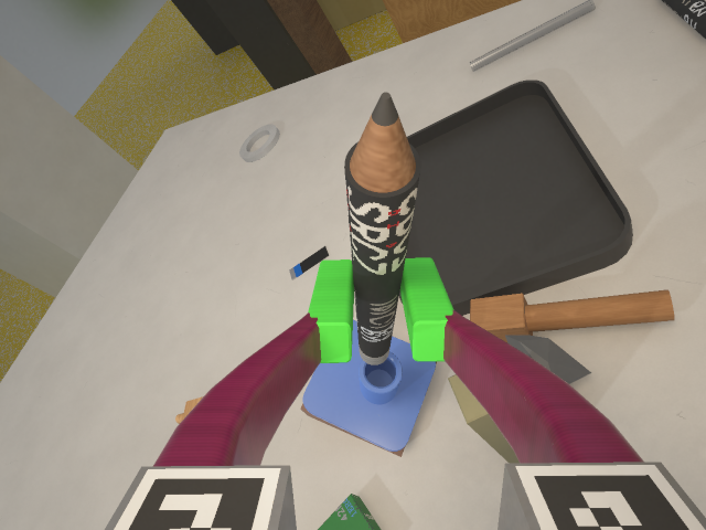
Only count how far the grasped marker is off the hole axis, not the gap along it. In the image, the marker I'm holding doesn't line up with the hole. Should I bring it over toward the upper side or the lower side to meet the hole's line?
lower

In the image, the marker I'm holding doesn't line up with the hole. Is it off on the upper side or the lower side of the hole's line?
upper

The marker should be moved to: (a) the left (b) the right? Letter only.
b
